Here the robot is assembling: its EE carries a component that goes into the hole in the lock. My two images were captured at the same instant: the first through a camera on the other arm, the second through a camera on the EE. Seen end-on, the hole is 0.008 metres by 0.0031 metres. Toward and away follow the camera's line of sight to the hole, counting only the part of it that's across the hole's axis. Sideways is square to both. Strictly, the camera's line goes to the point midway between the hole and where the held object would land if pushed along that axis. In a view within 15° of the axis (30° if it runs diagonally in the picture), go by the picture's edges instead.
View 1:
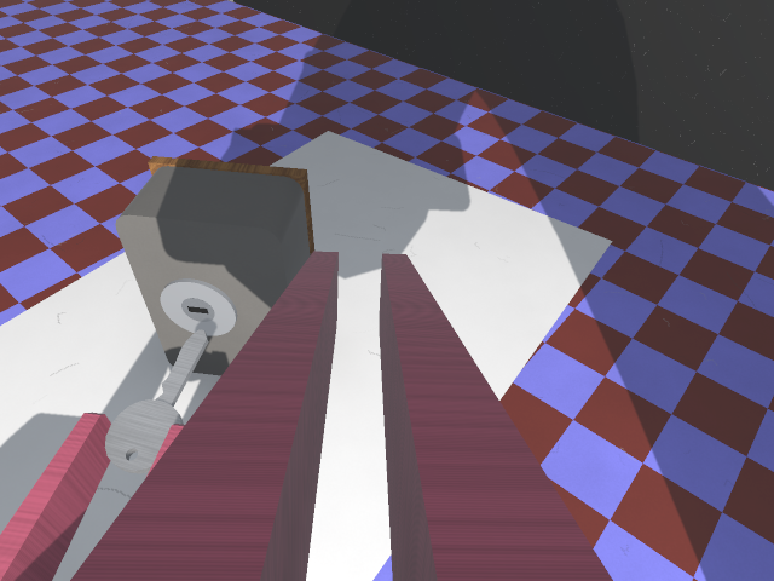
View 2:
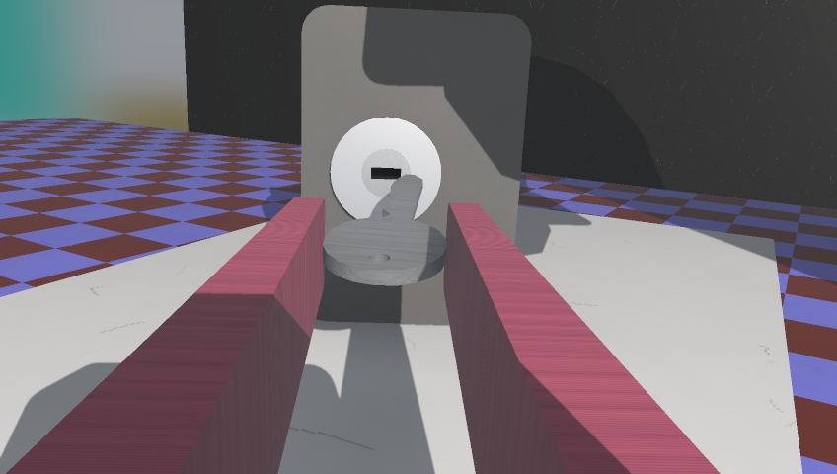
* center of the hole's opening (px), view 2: (386, 173)
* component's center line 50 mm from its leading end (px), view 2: (378, 266)
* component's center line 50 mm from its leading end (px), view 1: (132, 457)
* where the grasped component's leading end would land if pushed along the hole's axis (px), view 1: (212, 310)
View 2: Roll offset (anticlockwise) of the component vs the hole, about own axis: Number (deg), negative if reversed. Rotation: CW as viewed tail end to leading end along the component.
0
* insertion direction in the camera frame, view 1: [0.14, -0.68, 0.72]
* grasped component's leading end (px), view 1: (202, 331)
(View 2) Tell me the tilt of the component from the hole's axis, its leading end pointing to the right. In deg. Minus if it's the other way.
8
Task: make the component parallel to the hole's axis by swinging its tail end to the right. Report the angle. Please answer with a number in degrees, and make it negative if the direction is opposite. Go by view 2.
8
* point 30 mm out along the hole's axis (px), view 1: (166, 370)
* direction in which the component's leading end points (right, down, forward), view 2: [0.11, -0.41, 0.90]
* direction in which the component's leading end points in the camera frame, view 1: [0.27, -0.78, 0.56]
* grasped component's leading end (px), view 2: (409, 178)
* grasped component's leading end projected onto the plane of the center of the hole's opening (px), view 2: (408, 172)
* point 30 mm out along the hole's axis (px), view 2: (385, 193)
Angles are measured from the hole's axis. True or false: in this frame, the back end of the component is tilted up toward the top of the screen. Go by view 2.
False
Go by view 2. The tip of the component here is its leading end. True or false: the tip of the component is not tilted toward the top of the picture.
False
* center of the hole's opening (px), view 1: (198, 310)
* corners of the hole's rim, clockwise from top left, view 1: (187, 306), (207, 308), (208, 314), (189, 311)
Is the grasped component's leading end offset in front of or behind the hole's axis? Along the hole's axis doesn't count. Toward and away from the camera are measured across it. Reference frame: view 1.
in front
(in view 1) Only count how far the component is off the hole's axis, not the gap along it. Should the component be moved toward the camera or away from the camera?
away from the camera
